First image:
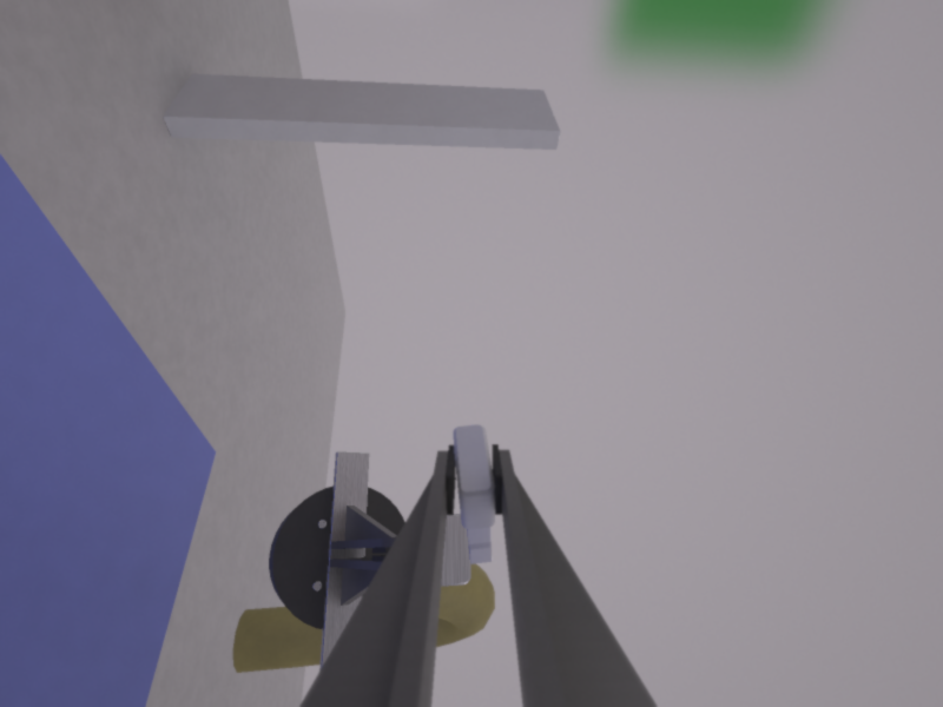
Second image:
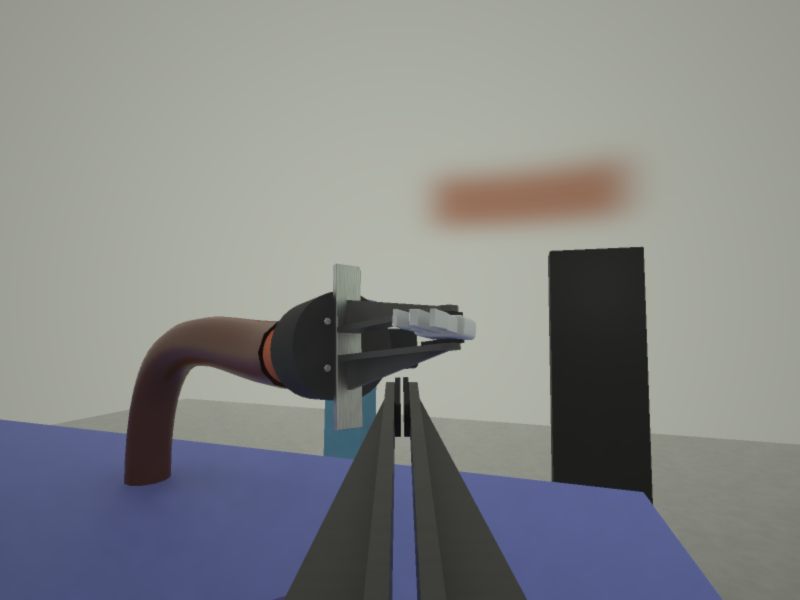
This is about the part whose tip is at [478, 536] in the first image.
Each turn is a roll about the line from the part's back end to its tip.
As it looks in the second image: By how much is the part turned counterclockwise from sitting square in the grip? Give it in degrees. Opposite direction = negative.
-5.1

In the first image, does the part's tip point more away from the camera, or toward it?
away

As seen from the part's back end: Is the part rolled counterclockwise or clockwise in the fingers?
counterclockwise
